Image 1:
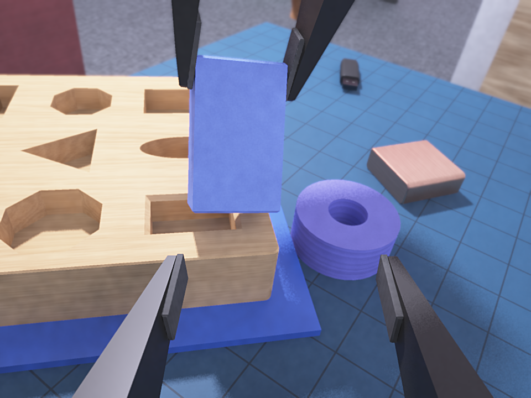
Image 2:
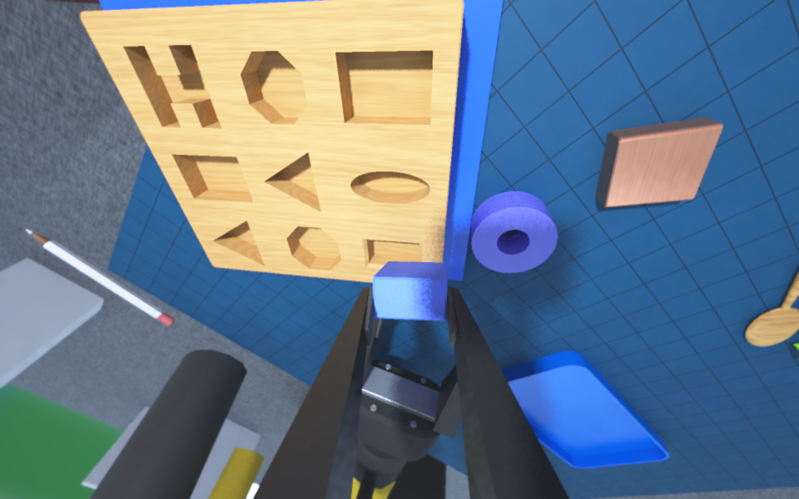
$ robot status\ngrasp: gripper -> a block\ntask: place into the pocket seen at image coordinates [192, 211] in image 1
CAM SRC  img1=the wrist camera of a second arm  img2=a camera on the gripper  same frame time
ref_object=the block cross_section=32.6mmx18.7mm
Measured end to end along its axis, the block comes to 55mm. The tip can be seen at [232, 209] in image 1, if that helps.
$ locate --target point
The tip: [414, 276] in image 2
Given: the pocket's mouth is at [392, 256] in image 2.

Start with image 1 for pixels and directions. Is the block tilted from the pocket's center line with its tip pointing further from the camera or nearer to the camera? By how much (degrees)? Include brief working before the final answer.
If it were straight, the block would be seen about 48° from end-on
It's seen about 80° from end-on
Its rear end leans 80 - 48 = 32° further from the camera, so its tip points nearer to the camera
=> 32° nearer
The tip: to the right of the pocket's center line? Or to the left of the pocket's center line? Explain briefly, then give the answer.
Tip at [232, 209], pocket at [192, 211]
Gap along the axis ≈ 7.8 mm
Pushed straight in, it lands at [231, 223]
Its miss has a component of 39.4 px to the right
Scale that way ≈ 2.52 px/mm
Offset = 39.4 / 2.52 = 15.6 mm
=> Right
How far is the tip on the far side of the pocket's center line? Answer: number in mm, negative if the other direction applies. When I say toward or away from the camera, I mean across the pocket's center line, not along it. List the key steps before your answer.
Image 1: tip at [232, 209], pocket at [192, 211]
Image 2: tip at [414, 276], pocket at [392, 256]
Let g be the gap along the axis, d the offset away from image 1's camera, and s the offset to the right in image 1
s ≈ 15.7 mm
In image 1 it looks 0.7 mm out along the axis: 0.74 g + 0.67 d - 0.04 s = 0.7
In image 2 it looks 8.3 mm out along the axis: 0.64 g - 0.76 d - 0.11 s = 8.3
Solving: g = 7.8 mm, d = -6.6 mm
=> -6.6
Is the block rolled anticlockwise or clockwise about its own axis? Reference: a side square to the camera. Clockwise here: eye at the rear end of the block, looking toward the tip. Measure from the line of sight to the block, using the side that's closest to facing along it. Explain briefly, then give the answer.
Across its tip, its midline runs from [192, 209] to [270, 209]
Square to the camera, that would run from [192, 207] to [272, 210]
So it's rolled about 12° anticlockwise
=> Anticlockwise
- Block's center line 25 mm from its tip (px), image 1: [234, 143]
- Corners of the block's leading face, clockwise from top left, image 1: [190, 205], [265, 205], [276, 212], [194, 213]
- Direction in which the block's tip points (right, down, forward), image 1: [-0.04, 0.99, 0.14]
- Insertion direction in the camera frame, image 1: [-0.10, 0.76, 0.64]
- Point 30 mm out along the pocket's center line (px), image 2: [382, 289]
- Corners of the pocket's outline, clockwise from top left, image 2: [365, 241], [419, 245], [418, 270], [368, 265]
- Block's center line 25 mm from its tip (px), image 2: [412, 284]
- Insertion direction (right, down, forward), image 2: [0.16, -0.60, 0.79]
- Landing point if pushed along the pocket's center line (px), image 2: [415, 268]
